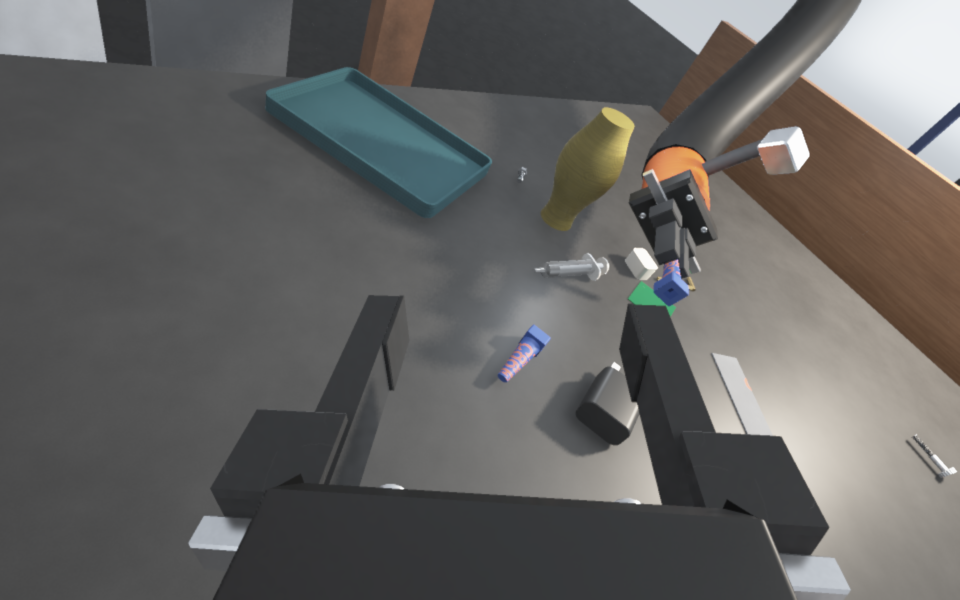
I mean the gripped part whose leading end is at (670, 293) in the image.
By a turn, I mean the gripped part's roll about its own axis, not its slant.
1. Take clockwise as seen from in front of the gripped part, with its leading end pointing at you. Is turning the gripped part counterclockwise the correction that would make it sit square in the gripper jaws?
no
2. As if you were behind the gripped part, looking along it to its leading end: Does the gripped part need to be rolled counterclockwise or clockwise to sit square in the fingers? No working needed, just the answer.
counterclockwise
